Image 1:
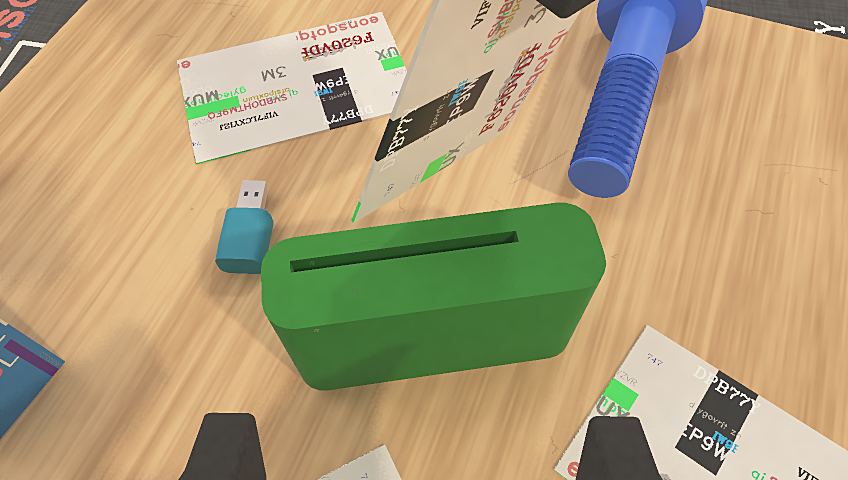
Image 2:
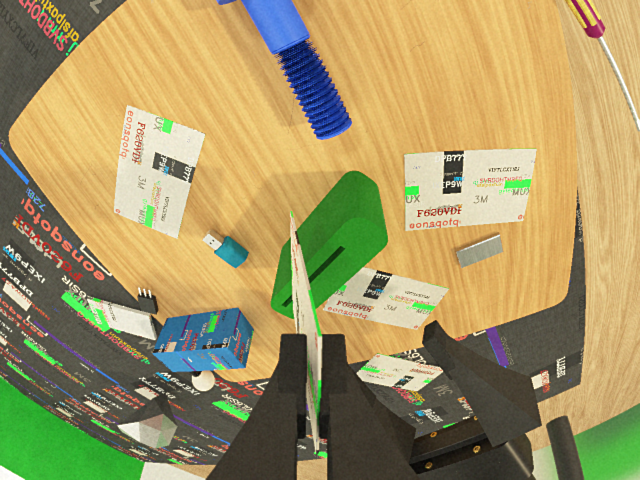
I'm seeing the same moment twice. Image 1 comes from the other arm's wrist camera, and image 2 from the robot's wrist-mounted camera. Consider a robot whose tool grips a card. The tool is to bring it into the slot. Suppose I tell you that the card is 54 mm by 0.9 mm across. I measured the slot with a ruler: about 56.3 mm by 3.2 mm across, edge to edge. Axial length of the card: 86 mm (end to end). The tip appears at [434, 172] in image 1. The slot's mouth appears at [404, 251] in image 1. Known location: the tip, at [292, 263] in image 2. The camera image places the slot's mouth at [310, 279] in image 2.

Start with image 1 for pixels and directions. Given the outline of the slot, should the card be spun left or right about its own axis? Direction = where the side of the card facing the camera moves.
Left

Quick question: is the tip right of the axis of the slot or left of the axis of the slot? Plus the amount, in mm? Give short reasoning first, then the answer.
Tip at [434, 172], slot at [404, 251]
Gap along the axis ≈ 7.6 mm
Pushed straight in, it lands at [434, 189]
Its miss has a component of 31.9 px right
Scale that way ≈ 3.96 px/mm
Offset = 31.9 / 3.96 = 8.1 mm
=> 8.1 mm right

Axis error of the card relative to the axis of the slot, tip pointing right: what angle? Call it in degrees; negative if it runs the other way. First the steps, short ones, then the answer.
Tip at [434, 172]
50 mm back along its center line: [517, 15]
If it were straight, that would be at [435, 9]
The difference has a component of 82.7 px right
At about 5.48 px/mm, that's 82.7 / 5.48 = 15.1 mm
Its tail end leans asin(15.1 / 50) = 18° that way, so its tip points left
=> -18

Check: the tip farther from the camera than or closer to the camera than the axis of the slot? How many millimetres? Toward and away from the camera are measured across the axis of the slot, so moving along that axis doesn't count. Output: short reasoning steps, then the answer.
Image 1: tip at [434, 172], slot at [404, 251]
Image 2: tip at [292, 263], slot at [310, 279]
Let g be the gap along the axis, d the offset away from image 1's camera, and s the offset to the right in image 1
s ≈ 8.1 mm
In image 1 it looks 19.0 mm out along the axis: 0.48 g + 0.87 d - 0.05 s = 19.0
In image 2 it looks -6.9 mm out along the axis: 0.7 g - 0.43 d - 0.57 s = -6.9
Solving: g = 7.8 mm, d = 18.0 mm
=> 18.0 mm farther
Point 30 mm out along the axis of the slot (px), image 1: [399, 180]
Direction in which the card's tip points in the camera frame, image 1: [-0.28, 0.49, 0.83]
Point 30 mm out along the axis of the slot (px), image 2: [306, 323]
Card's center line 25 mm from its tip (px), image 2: [297, 291]
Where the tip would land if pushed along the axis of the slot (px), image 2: [294, 253]

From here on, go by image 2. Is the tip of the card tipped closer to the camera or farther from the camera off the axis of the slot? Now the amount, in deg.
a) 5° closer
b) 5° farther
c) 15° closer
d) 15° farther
d

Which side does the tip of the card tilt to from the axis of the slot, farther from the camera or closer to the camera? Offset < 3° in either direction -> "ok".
Farther
